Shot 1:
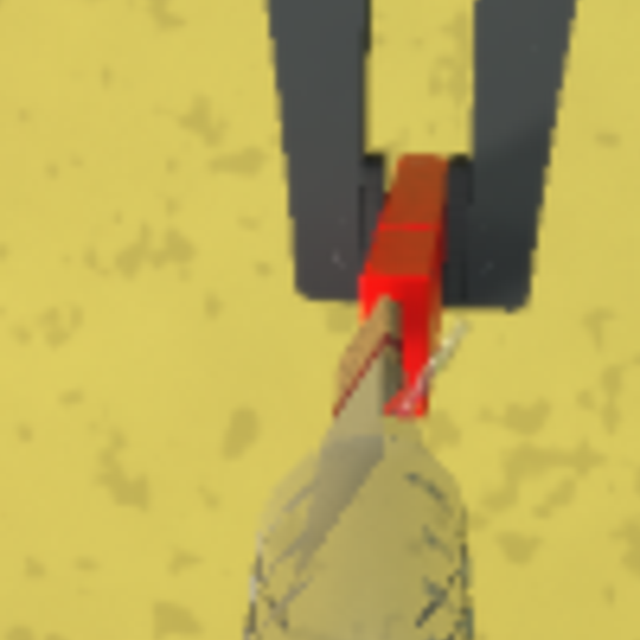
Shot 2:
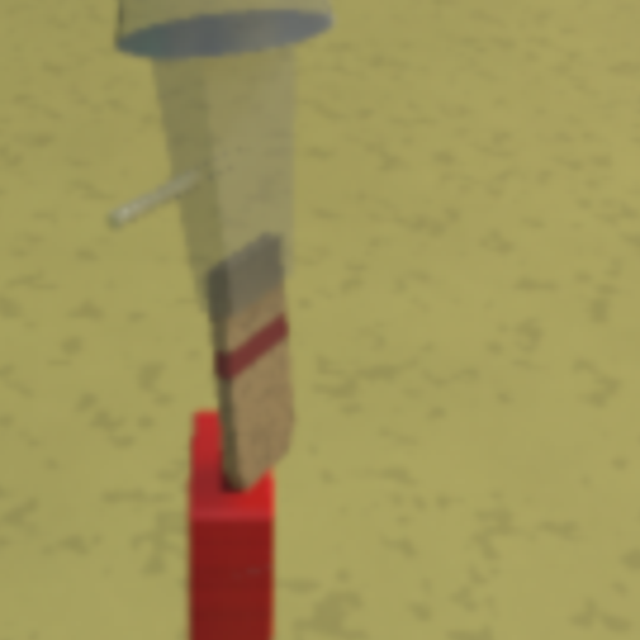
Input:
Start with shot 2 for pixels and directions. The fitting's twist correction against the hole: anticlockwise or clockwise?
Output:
The twist correction is anticlockwise.

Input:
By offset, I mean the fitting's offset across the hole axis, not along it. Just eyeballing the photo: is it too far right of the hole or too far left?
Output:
It's too far right.

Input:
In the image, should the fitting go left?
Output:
Yes

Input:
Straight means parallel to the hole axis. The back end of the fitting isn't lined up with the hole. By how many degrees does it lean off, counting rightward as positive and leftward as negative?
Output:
-5°

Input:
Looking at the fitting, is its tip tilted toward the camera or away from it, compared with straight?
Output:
toward

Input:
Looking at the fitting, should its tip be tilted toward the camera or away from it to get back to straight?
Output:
away

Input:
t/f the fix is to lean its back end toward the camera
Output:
true

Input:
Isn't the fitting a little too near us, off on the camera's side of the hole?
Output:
Yes
